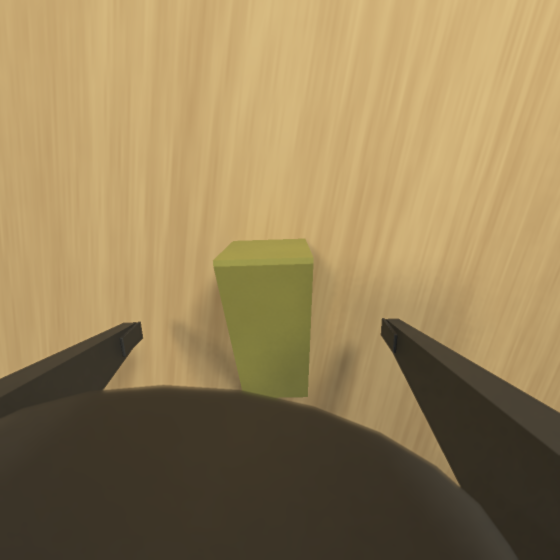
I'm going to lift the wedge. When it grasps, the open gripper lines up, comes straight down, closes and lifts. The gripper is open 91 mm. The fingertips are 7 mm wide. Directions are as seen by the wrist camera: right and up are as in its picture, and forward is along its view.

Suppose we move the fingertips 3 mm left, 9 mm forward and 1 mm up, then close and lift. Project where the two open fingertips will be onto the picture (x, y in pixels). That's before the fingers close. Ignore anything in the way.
(144, 323) and (366, 320)

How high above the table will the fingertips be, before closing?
15 mm

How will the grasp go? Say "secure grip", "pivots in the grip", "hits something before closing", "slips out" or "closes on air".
secure grip

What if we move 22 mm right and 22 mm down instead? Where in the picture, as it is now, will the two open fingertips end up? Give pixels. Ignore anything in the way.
(198, 387) and (437, 384)

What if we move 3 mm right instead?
(149, 329) and (388, 326)
